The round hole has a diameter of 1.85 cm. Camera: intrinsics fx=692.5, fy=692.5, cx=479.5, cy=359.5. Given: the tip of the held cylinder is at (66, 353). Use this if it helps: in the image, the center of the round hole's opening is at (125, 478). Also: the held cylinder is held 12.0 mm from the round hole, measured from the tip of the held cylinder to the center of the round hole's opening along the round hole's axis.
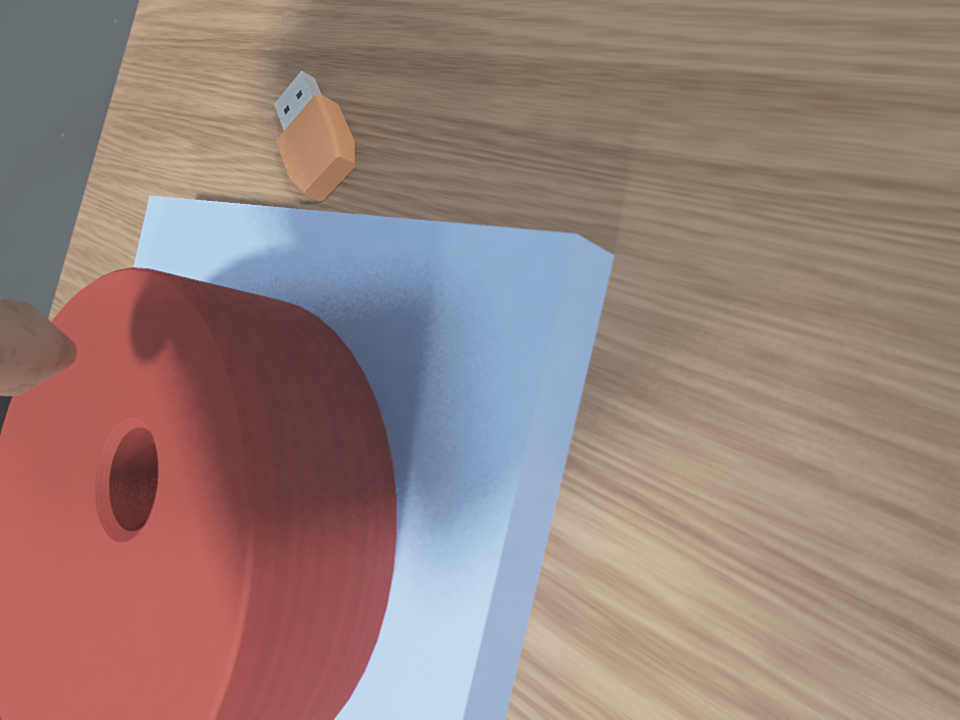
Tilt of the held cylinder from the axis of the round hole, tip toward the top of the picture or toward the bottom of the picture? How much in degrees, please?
3.1 degrees up

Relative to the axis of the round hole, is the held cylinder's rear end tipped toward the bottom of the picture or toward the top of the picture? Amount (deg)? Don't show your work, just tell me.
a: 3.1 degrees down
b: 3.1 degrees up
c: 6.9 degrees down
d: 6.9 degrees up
a

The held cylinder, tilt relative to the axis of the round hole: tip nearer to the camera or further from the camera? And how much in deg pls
15.9 degrees further

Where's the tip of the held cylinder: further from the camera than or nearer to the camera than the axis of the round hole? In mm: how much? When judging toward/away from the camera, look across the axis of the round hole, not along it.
0.9 mm further

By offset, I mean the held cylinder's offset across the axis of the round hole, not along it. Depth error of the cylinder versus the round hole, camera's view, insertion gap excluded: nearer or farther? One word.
farther
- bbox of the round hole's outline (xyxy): [99, 427, 153, 532]
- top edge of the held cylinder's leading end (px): (67, 338)
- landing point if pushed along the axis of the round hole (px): (136, 362)
